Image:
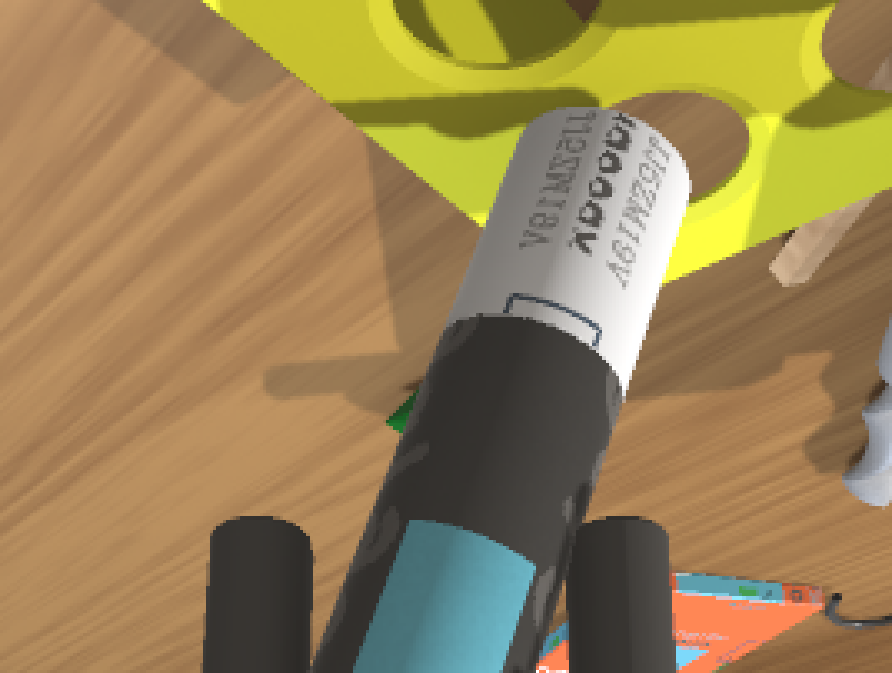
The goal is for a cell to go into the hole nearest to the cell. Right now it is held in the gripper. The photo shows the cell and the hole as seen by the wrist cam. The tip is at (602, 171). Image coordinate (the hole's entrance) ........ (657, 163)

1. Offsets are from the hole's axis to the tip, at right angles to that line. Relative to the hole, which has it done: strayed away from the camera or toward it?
toward
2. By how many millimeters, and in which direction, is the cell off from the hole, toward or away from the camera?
3.9 mm toward the camera
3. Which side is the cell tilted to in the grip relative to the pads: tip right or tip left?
Right
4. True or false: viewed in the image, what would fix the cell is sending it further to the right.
True
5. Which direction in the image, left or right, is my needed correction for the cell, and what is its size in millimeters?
Right, 5.6 mm
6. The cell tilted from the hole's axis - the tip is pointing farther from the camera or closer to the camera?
Farther
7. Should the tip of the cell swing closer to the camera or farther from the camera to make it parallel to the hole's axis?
Closer
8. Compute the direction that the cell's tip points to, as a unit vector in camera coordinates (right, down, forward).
[0.32, -0.87, 0.37]
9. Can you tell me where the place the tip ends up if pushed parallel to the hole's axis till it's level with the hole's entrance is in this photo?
(600, 147)
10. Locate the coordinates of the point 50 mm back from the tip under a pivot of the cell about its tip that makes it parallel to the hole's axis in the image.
(646, 635)
